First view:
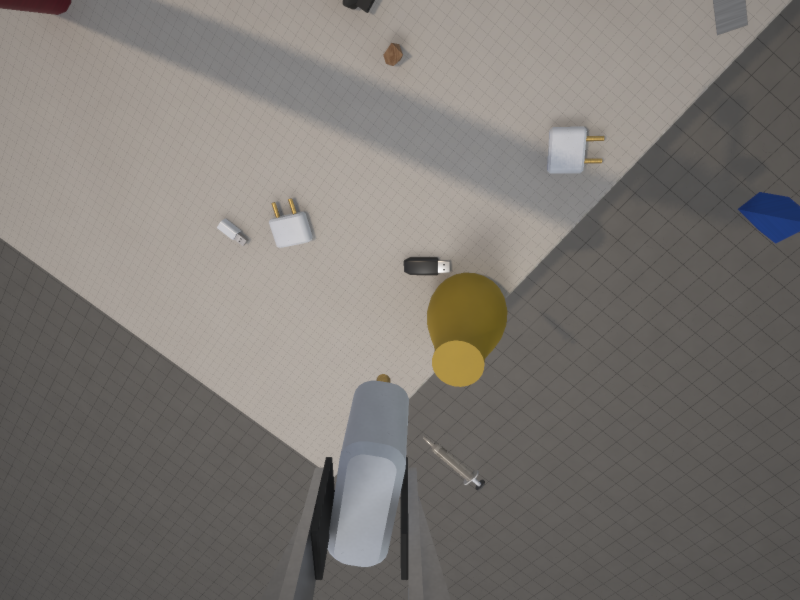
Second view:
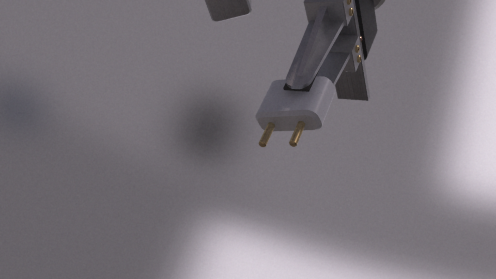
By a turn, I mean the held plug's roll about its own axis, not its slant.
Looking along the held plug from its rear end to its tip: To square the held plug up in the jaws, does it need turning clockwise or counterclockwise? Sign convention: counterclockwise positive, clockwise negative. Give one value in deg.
+10
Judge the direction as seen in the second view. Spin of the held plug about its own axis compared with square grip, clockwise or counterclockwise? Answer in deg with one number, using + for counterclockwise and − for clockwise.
+10
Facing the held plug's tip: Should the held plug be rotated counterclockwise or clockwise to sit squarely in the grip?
clockwise
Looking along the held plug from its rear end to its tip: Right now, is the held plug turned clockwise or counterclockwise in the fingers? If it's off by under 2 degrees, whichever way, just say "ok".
clockwise
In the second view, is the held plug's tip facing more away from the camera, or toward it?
toward
